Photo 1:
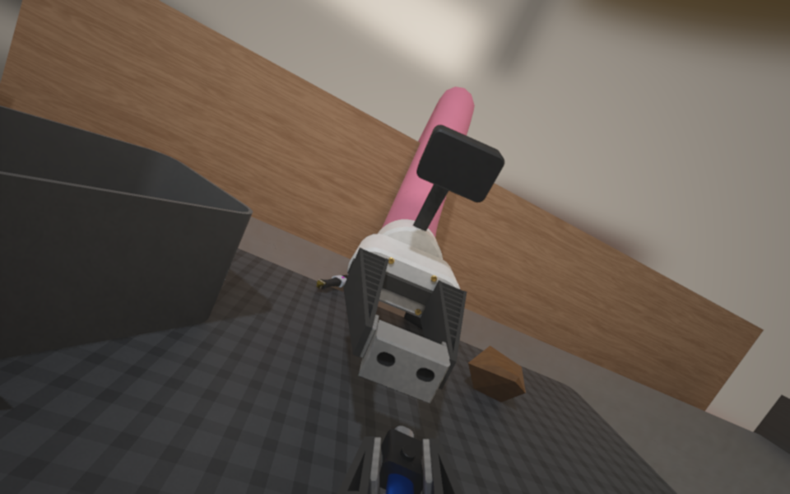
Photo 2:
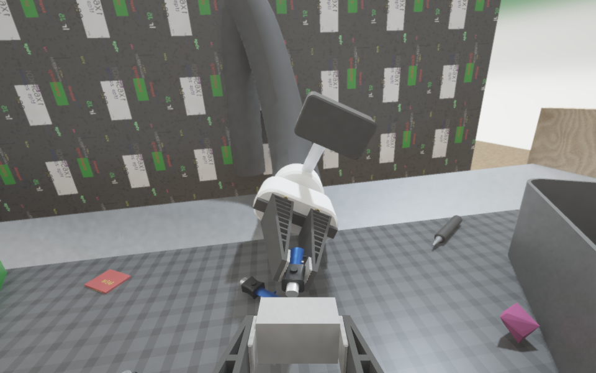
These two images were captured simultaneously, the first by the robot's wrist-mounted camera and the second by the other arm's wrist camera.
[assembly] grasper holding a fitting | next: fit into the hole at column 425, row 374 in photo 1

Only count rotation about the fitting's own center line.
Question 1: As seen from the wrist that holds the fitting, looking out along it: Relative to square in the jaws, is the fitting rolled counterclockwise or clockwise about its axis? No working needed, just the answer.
Clockwise

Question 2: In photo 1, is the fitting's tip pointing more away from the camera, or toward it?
Away

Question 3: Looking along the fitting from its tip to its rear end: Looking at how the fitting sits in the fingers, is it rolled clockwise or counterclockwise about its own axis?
Counterclockwise
